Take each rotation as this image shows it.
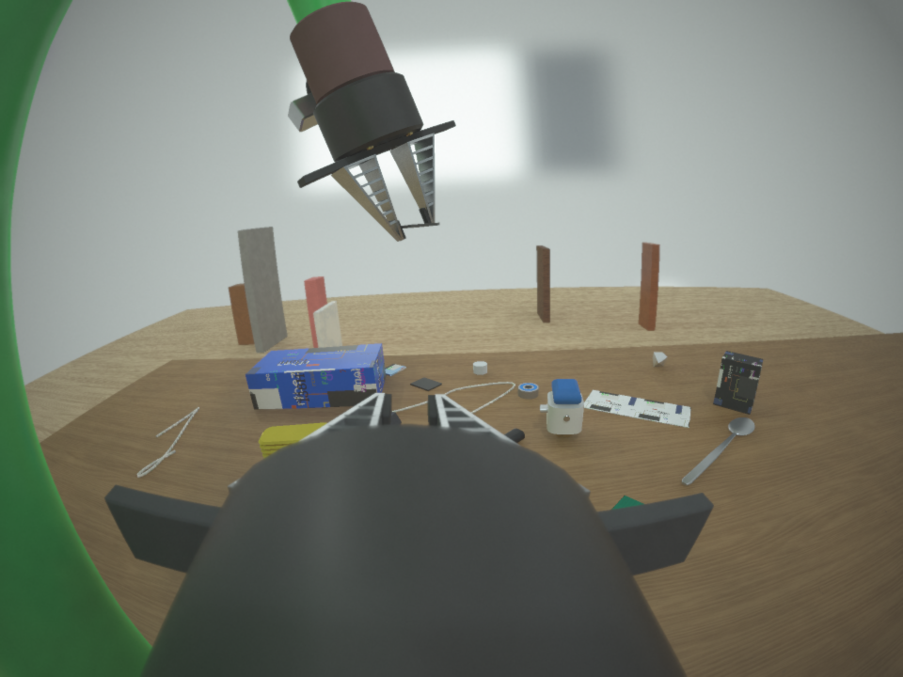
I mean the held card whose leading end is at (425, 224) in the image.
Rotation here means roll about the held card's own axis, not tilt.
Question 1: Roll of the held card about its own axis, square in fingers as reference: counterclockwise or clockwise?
Clockwise
